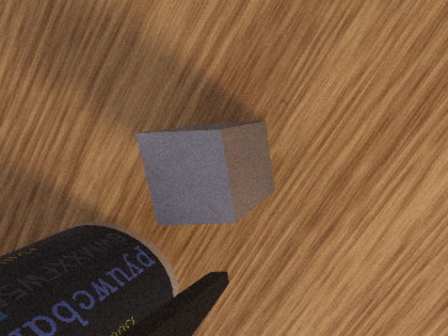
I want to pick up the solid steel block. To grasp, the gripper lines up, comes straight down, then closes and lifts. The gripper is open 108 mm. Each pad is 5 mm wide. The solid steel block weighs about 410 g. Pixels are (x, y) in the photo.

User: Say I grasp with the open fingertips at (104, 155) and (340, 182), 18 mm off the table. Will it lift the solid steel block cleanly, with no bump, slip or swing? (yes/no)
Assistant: yes
